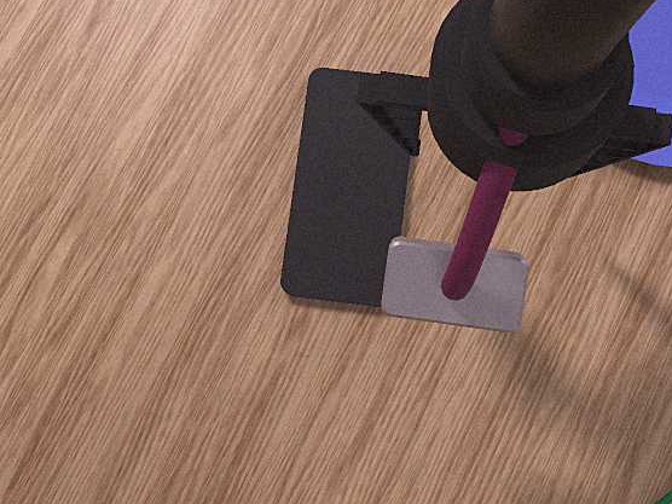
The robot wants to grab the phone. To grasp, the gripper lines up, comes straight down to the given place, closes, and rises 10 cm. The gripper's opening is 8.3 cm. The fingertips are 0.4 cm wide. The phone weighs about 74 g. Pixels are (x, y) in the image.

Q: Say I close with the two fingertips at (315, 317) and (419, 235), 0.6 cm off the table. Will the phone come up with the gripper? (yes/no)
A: no
